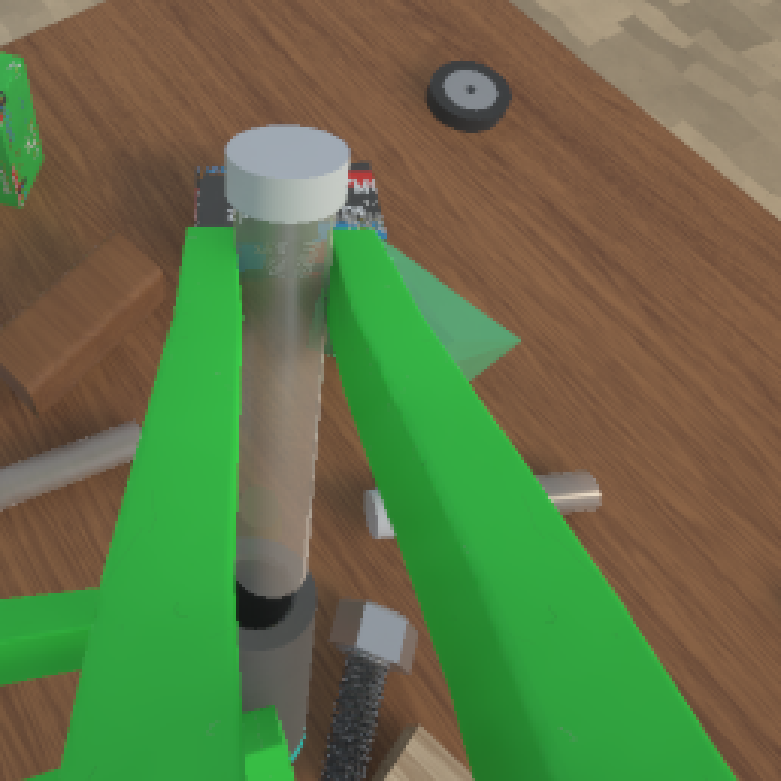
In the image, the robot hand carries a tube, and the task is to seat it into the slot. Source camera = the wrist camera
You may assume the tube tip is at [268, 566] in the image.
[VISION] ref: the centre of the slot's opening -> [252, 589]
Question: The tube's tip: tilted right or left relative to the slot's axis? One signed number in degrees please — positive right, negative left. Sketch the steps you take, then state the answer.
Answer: Tip at [268, 566]
50 mm back along its center line: [275, 409]
If it were straight, that would be at [275, 409]
The difference has a component of 0.0 px right
At about 4.79 px/mm, that's 0.0 / 4.79 = 0.0 mm
Its back end leans asin(0.0 / 50) = 0° that way
So: 0
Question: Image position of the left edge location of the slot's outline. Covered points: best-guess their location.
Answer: [214, 586]
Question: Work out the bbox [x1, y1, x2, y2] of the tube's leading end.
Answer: [235, 538, 302, 596]
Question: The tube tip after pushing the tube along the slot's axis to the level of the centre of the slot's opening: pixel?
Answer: [268, 582]
